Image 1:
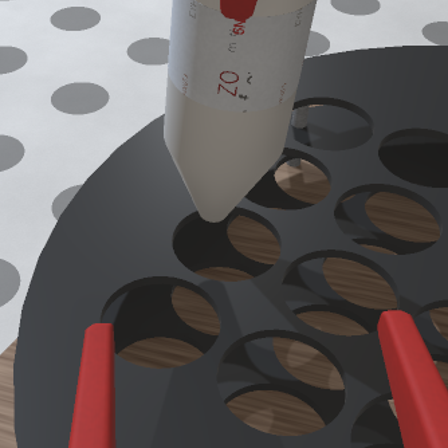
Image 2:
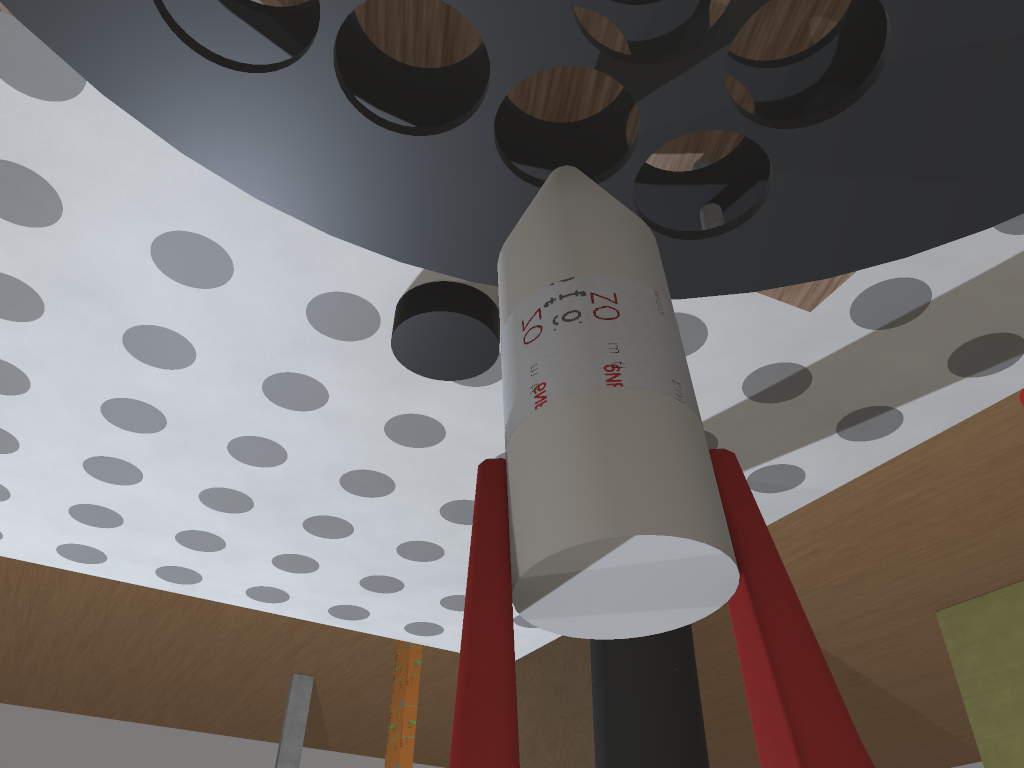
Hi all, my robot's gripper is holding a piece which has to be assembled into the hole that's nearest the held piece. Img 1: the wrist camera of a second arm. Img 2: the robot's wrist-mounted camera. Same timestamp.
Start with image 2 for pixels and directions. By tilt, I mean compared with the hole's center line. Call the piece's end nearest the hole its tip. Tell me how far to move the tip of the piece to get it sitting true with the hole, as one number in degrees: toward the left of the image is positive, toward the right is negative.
-4°

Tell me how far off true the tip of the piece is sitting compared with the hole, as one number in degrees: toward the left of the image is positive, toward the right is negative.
4°

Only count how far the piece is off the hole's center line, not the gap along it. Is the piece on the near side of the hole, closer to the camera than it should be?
No

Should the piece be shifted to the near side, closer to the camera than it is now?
Yes

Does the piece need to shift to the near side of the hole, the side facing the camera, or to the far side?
near

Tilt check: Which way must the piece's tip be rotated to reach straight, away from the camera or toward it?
The tip must be rotated 3° toward the camera.
